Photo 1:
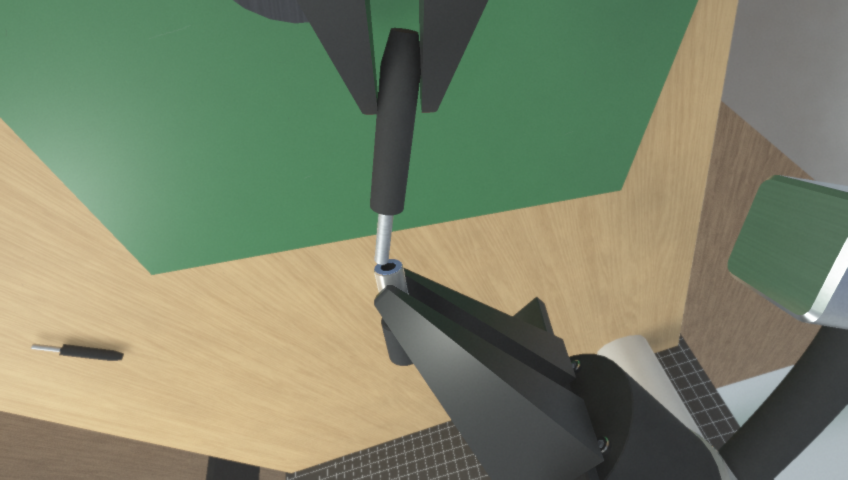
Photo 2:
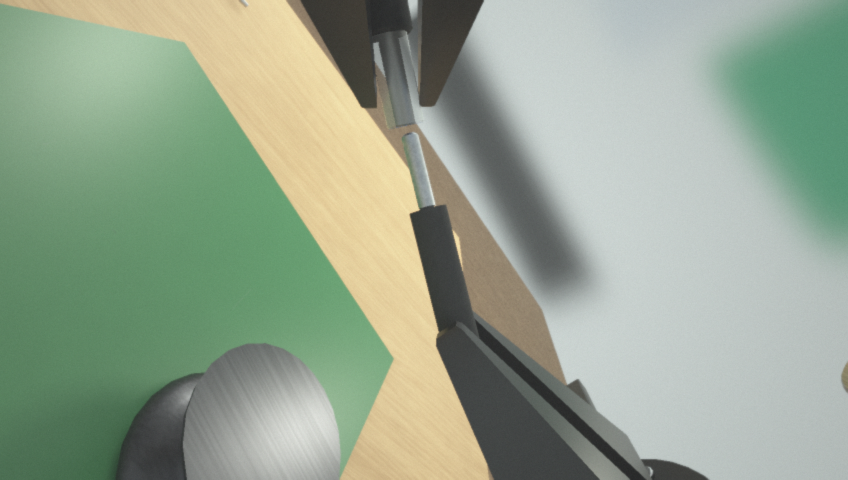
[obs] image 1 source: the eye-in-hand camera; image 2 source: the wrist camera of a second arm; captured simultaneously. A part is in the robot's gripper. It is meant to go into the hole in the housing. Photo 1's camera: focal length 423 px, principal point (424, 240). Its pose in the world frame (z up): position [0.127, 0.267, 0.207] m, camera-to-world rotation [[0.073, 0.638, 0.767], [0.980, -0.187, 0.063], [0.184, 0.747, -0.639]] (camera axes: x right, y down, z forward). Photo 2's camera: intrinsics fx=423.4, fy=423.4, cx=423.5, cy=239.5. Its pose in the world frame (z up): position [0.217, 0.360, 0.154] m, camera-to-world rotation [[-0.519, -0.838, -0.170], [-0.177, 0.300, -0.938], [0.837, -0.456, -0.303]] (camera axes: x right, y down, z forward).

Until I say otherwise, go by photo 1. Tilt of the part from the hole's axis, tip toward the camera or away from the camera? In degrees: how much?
Away, 6 degrees

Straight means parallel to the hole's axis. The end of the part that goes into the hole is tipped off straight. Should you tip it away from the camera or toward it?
toward

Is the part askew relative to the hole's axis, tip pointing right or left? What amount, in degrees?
Left, 14 degrees

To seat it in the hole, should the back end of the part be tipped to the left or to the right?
left
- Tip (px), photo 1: (381, 261)
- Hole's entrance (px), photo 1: (388, 266)
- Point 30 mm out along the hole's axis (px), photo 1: (367, 168)
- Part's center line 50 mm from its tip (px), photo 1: (399, 79)
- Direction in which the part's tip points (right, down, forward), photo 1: [-0.14, 0.82, 0.55]
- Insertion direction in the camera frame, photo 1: [0.13, 0.86, 0.50]
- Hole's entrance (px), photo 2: (405, 125)
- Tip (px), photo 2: (409, 134)
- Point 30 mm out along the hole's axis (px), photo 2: (431, 249)
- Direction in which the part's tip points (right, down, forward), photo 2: [-0.24, -0.97, 0.00]
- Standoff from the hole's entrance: 2.0 mm
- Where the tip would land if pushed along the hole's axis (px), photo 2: (407, 125)
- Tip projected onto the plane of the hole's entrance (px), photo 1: (382, 267)
